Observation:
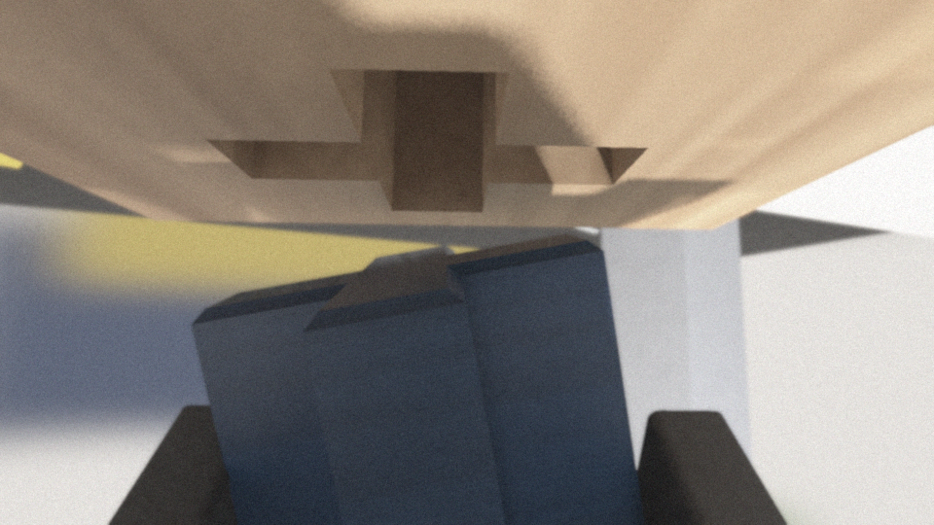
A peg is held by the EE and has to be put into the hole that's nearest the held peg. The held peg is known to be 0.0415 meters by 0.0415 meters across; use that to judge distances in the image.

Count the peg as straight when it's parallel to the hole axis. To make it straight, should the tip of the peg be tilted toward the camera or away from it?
The tip should be tilted 15° away from the camera.

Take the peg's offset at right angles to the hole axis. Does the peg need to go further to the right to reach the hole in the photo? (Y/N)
Y

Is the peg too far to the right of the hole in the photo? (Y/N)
N

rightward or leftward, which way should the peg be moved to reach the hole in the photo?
rightward

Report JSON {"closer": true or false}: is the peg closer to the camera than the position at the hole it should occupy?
{"closer": false}

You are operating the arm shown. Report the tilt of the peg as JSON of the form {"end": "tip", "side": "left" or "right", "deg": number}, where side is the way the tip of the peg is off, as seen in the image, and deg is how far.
{"end": "tip", "side": "left", "deg": 12}

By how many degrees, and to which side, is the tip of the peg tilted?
12° to the left

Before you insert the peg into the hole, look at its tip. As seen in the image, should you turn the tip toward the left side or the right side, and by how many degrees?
The right side, 12 degrees
